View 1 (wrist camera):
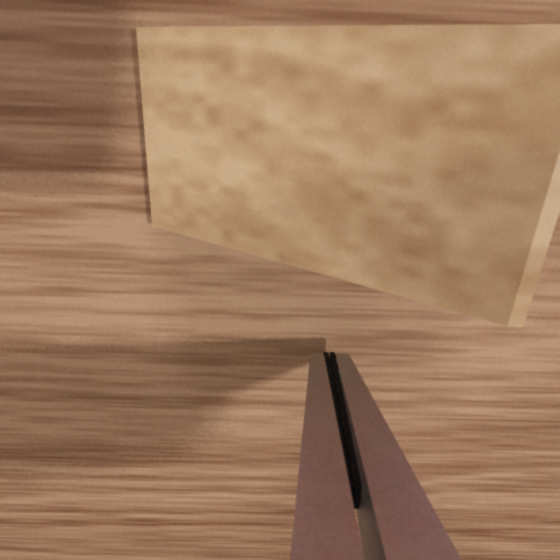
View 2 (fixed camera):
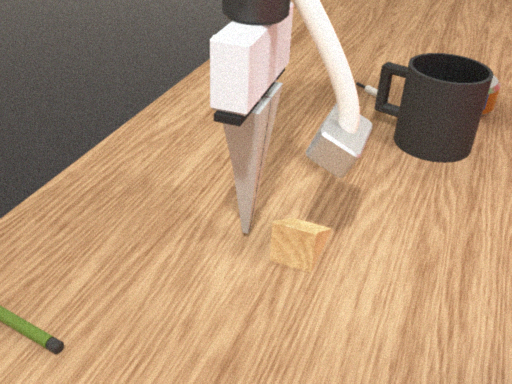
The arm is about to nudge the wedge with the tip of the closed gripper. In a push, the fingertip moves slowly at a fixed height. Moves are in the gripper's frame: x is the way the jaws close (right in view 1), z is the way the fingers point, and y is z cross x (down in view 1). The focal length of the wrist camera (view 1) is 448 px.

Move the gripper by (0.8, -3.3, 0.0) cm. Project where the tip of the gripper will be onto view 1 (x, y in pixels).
(377, 208)

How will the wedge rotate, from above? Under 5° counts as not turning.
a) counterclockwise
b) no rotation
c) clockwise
a

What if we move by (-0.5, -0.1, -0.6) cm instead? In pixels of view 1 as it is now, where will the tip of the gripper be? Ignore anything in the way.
(305, 375)
